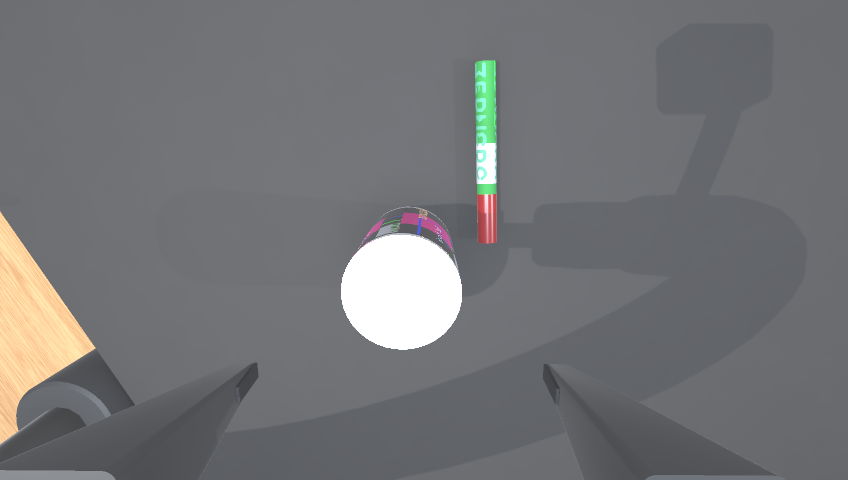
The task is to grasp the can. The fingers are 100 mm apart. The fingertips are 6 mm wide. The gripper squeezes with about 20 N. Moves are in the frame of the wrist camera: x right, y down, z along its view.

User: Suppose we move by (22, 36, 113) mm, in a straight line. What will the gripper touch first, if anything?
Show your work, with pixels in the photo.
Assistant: Path of the gripper's tip: (400, 370) to (445, 373)
Height above the table: 222 mm to 119 mm
Nothing is in the way.
Answer: Nothing

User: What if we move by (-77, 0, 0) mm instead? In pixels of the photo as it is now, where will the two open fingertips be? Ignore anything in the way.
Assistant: (39, 369) and (323, 370)

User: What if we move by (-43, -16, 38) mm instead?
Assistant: (193, 306) and (420, 307)

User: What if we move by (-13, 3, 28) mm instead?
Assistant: (253, 355) and (493, 356)

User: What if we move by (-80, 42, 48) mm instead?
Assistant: (125, 429) and (340, 430)

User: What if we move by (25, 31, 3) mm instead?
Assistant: (332, 454) and (612, 456)

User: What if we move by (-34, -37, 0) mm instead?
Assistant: (159, 265) and (444, 266)

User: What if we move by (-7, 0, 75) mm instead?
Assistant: (300, 326) and (491, 327)
